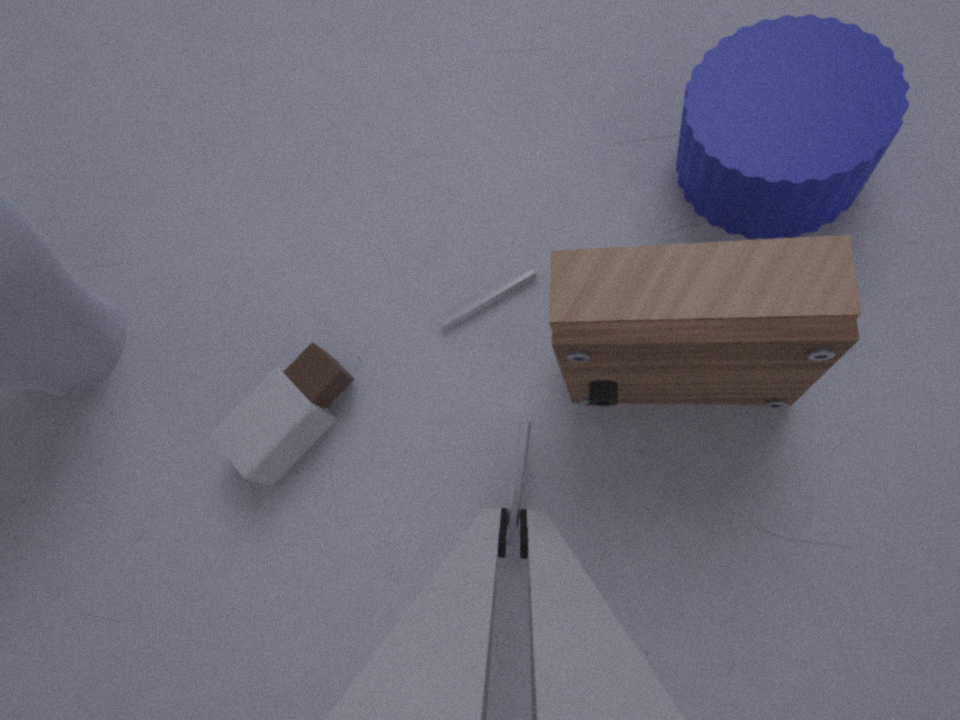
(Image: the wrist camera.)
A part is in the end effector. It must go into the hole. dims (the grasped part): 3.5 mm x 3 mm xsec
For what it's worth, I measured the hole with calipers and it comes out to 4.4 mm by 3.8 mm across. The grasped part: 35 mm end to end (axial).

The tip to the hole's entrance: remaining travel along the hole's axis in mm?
2.2 mm
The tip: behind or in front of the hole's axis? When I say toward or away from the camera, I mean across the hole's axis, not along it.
behind
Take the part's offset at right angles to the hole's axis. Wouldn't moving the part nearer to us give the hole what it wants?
Yes
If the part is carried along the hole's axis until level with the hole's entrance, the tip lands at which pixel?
x=526, y=413
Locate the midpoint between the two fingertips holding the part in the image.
x=513, y=515
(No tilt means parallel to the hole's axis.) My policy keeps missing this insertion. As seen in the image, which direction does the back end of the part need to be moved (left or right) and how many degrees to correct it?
Right, 5 degrees
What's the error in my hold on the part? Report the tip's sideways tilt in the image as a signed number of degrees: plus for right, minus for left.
5°
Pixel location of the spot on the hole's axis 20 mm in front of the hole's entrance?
x=602, y=480
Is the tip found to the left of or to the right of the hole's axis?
left
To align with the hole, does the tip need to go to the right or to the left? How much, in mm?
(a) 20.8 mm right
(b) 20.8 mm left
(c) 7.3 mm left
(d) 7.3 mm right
a
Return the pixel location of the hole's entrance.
x=603, y=402
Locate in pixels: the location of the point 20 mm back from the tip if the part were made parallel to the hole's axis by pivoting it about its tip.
x=522, y=491
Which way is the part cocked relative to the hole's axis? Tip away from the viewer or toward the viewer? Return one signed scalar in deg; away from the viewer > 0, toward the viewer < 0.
-2
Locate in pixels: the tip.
x=525, y=420
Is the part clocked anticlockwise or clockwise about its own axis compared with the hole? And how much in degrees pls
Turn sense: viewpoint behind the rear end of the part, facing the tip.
Unclear from this view: somewhere between 20° clockwise and 18° anticlockwise. A closer look or another angle would help.
